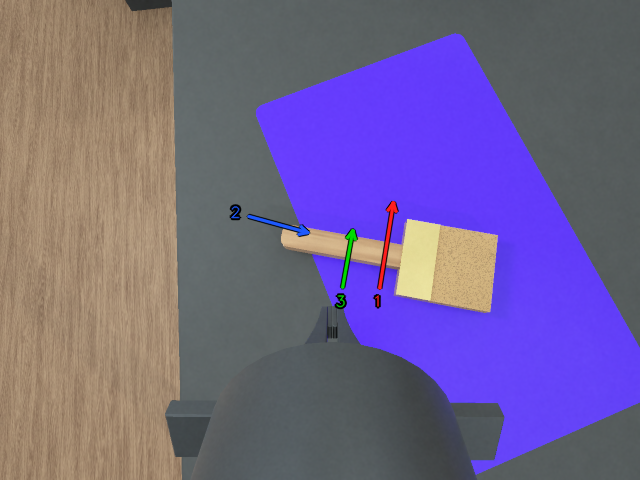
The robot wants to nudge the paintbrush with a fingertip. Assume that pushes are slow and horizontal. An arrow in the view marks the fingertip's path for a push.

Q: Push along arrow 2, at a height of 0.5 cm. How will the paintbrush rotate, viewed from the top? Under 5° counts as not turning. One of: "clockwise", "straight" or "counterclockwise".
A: straight
